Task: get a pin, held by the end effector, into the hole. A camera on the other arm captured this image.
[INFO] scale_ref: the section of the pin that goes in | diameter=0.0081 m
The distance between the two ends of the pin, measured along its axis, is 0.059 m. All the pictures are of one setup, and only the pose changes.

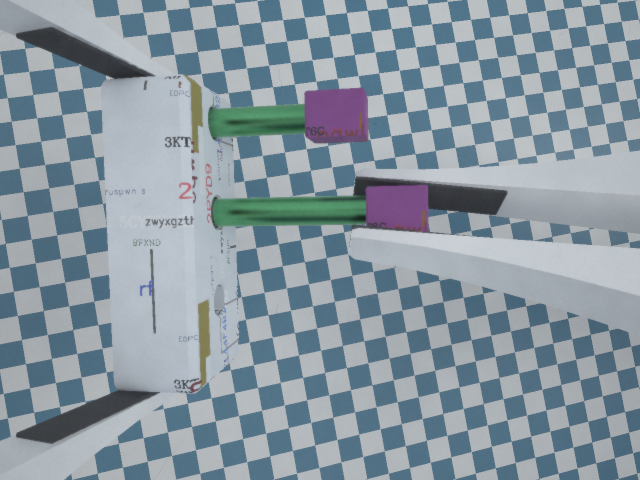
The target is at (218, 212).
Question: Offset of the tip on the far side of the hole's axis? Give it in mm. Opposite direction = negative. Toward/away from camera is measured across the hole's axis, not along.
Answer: 0.0

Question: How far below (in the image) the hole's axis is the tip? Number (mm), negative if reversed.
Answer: 0.0

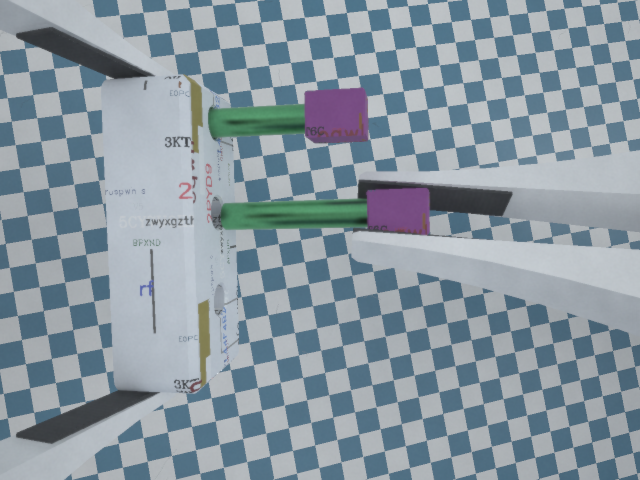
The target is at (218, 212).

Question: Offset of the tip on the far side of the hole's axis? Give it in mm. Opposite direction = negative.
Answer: 4.5

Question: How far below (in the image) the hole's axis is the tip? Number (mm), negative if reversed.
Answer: 1.2

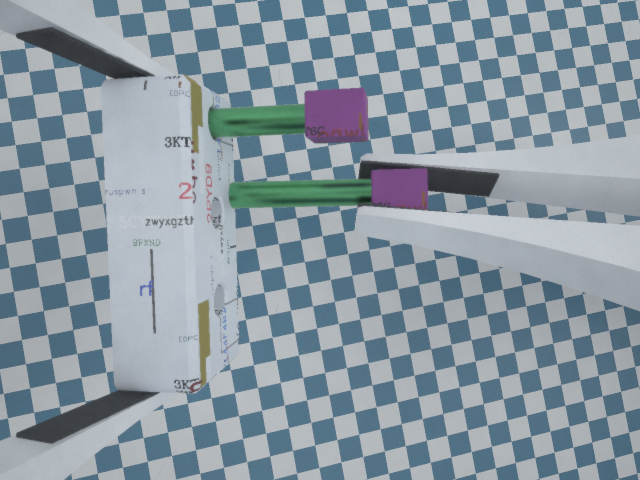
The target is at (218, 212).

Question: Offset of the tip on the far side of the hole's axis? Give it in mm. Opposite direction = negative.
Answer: 11.1

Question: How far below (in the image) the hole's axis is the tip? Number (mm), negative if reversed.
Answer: -5.1

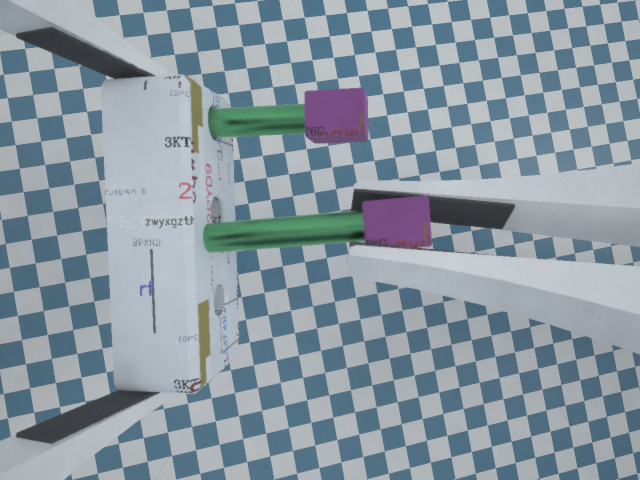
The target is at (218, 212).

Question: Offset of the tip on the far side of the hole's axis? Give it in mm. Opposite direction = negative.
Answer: -7.4

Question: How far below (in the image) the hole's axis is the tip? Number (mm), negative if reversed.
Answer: 7.1

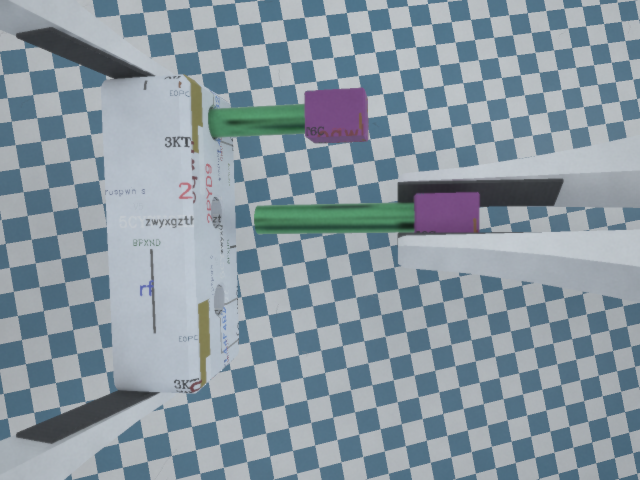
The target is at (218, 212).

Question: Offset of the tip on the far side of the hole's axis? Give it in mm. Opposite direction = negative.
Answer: -1.9

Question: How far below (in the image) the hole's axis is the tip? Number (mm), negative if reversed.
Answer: 2.3
